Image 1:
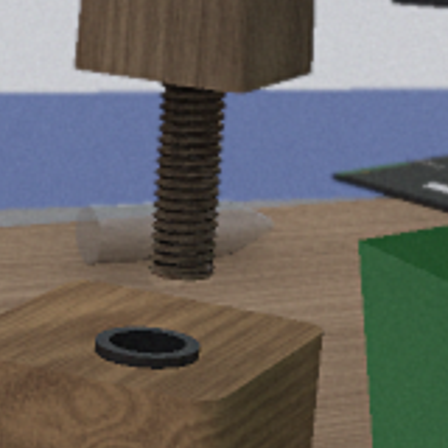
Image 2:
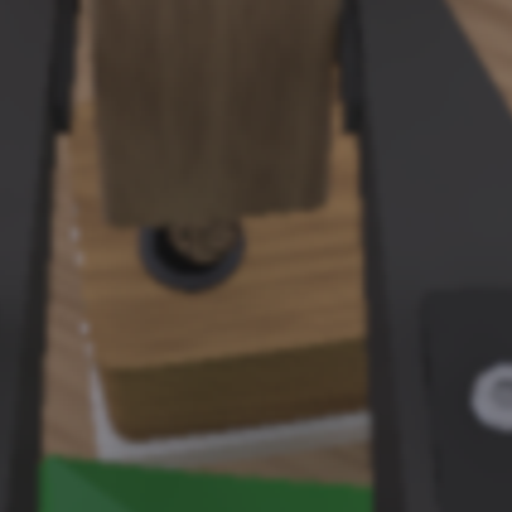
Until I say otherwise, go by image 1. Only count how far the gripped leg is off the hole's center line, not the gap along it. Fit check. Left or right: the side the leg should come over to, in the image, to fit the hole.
Left
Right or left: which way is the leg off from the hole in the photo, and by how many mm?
Right, 3.4 mm
